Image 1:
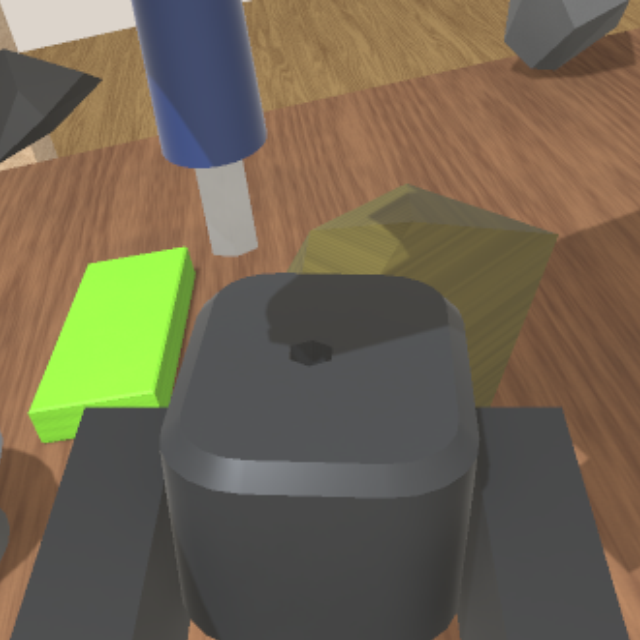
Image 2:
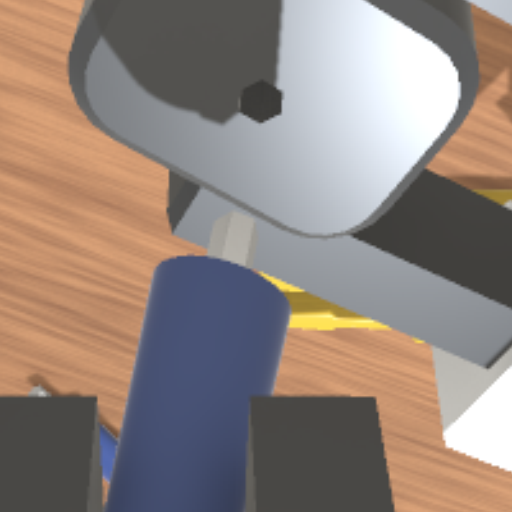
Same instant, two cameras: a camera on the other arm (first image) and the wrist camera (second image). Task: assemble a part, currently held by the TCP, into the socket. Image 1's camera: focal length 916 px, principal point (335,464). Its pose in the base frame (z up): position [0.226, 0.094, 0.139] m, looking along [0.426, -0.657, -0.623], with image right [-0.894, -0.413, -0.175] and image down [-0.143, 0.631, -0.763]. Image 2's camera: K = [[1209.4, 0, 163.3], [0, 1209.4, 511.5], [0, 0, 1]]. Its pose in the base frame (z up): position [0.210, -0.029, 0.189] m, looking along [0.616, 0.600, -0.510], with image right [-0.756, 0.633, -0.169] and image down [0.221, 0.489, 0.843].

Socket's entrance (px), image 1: (310,353)
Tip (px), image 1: (235,246)
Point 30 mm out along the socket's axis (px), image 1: (305,21)
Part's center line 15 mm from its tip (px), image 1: (200,68)
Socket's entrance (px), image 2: (260,102)
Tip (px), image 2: (236,228)
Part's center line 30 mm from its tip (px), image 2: (183,470)
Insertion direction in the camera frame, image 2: [0.10, -0.76, 0.65]
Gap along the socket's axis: 12 mm
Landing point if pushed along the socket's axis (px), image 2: (243,158)
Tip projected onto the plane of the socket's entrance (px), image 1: (243,361)

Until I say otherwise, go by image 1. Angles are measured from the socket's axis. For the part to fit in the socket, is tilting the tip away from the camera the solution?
Yes

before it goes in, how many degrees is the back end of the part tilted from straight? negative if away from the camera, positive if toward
-2°

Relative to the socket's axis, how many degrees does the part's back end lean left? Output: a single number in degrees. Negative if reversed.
7

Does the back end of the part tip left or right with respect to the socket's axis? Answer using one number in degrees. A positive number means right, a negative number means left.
-7

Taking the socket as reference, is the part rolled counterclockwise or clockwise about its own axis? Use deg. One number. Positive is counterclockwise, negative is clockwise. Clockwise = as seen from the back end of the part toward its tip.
10

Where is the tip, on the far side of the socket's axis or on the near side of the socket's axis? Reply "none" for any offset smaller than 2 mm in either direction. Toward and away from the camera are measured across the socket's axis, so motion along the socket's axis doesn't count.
none

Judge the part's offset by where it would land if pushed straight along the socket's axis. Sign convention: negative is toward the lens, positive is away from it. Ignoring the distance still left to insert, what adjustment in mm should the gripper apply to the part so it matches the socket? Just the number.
1

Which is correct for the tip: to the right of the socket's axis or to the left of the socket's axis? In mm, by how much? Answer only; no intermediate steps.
Left, 7 mm

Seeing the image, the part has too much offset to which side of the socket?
The left

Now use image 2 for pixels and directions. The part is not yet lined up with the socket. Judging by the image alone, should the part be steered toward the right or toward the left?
Toward the right

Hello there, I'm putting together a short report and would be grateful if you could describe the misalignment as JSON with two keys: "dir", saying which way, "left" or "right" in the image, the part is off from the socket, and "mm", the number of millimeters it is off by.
{"dir": "left", "mm": 1}
